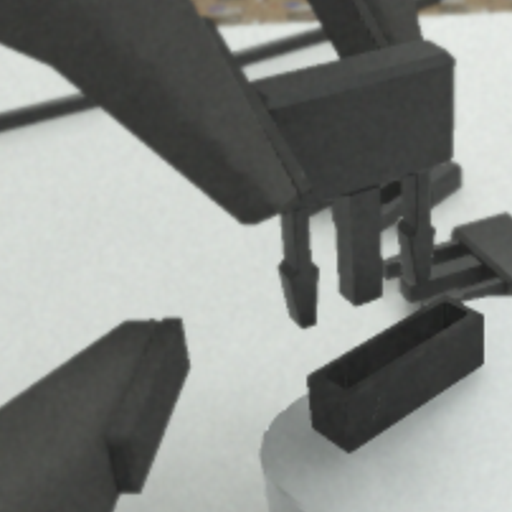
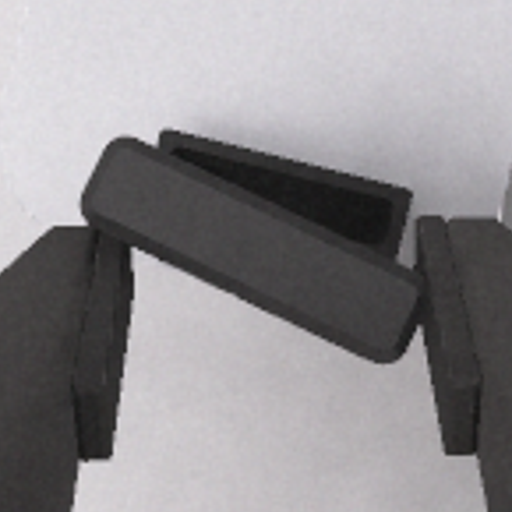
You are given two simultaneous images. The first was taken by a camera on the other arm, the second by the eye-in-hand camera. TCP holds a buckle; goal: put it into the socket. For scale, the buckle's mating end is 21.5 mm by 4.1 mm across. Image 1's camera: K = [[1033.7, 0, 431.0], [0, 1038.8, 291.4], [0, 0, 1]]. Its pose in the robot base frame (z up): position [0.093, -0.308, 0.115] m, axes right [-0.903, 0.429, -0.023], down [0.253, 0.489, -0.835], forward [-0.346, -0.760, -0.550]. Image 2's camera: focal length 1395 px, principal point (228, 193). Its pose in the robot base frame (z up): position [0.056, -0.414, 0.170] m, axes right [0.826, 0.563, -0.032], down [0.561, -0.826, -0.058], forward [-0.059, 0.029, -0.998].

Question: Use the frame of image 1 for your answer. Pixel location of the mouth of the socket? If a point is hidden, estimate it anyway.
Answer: (398, 342)

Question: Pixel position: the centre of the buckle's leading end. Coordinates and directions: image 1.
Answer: (360, 297)

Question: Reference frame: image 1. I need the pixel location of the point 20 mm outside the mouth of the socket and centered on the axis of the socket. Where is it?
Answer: (391, 204)

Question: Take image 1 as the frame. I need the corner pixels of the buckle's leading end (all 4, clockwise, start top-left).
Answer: (287, 314), (414, 268), (431, 282), (302, 330)

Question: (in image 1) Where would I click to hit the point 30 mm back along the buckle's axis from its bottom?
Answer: (352, 80)

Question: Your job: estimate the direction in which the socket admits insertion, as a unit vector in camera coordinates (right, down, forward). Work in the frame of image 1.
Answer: [0.02, 0.83, 0.55]

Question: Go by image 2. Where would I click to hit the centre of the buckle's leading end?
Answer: (257, 266)

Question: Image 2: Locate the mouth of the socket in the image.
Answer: (277, 196)

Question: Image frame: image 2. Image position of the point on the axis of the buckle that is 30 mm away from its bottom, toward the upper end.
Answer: (253, 249)

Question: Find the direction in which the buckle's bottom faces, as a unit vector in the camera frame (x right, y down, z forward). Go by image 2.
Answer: [0.03, 0.09, 1.00]

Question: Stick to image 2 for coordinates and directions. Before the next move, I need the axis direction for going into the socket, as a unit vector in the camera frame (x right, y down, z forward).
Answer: [0.03, 0.06, 1.00]

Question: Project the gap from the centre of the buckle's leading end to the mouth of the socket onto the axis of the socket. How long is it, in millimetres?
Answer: 3.6 mm

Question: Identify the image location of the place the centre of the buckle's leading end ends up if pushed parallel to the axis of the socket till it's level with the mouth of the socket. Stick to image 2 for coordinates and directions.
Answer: (257, 267)

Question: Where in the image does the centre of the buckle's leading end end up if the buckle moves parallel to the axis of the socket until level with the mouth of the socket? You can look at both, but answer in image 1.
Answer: (362, 320)

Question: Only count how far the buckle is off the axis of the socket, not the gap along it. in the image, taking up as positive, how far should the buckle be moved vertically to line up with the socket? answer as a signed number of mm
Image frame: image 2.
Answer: +6.8 mm

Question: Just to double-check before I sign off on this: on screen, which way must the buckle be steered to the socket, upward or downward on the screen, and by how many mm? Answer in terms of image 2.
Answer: Upward, 6.8 mm

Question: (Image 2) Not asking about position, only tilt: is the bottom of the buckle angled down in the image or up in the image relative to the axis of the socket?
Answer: down

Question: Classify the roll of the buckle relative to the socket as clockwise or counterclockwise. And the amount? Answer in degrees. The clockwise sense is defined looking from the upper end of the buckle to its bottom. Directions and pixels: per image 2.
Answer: clockwise, 11°

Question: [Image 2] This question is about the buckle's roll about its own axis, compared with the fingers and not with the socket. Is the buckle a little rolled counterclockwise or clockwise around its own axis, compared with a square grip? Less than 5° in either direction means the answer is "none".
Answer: clockwise

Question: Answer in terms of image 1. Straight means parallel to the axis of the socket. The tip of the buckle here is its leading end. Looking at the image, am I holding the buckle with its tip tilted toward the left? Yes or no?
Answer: Yes

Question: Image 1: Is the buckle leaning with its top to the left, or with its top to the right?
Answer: Top to the right
